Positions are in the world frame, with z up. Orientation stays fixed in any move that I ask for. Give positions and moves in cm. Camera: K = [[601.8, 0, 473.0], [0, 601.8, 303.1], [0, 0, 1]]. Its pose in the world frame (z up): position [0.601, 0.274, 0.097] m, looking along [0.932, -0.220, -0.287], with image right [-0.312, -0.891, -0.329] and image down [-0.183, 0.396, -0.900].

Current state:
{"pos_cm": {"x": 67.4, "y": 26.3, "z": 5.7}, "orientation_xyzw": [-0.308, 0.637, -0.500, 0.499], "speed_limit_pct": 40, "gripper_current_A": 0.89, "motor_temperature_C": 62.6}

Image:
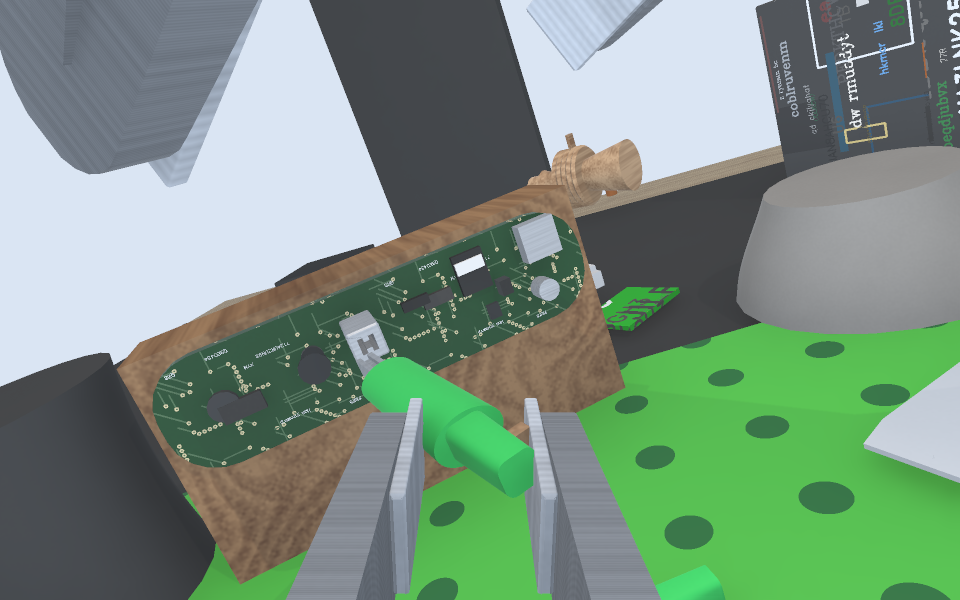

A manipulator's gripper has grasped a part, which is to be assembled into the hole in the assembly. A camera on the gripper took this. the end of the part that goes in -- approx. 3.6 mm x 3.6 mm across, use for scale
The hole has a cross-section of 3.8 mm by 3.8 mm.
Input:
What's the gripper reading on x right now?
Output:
67.4
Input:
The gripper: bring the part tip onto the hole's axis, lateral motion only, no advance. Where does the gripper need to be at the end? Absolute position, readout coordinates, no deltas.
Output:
{"x": 67.4, "y": 26.1, "z": 5.7}
